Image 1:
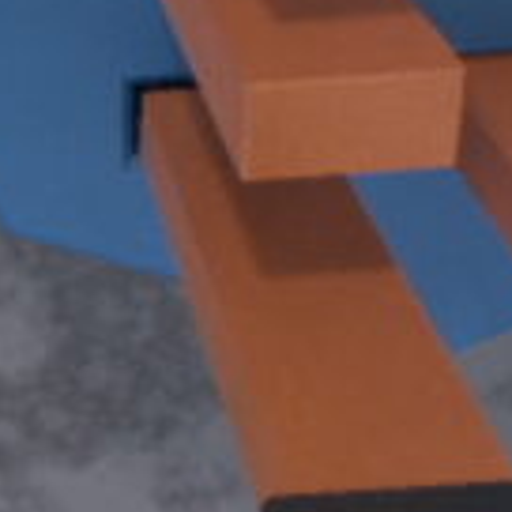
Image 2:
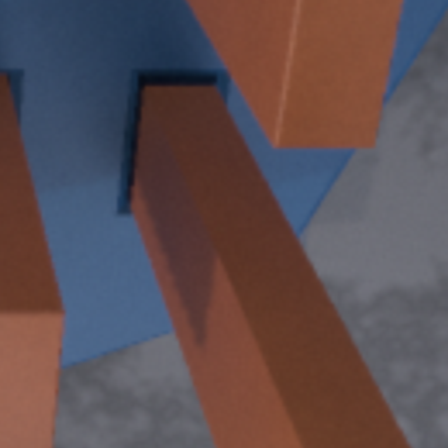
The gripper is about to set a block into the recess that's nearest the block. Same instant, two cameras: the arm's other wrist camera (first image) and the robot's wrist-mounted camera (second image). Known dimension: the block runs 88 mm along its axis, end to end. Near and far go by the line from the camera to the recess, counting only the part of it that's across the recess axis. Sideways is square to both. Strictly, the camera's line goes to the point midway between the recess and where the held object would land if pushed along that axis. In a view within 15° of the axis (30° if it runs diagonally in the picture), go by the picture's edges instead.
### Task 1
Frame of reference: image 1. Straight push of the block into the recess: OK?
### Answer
Yes. It's lined up and straight, so slide it straight in.
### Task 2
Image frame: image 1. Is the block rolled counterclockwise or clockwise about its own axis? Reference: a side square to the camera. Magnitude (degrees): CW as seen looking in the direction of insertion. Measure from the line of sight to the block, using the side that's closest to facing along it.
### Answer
clockwise, 21.9°
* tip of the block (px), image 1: (216, 121)
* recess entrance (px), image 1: (212, 118)
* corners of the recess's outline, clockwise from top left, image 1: (134, 86), (293, 75), (289, 150), (134, 161)
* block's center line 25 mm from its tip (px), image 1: (271, 245)
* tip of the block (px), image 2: (172, 147)
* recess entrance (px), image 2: (172, 144)
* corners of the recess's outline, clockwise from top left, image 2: (140, 78), (219, 78), (202, 207), (127, 207)
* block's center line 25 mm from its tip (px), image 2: (222, 262)
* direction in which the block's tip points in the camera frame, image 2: [0.00, -0.47, 0.88]
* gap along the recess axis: 1.1 mm
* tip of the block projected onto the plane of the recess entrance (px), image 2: (170, 143)
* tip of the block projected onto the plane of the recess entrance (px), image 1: (214, 116)
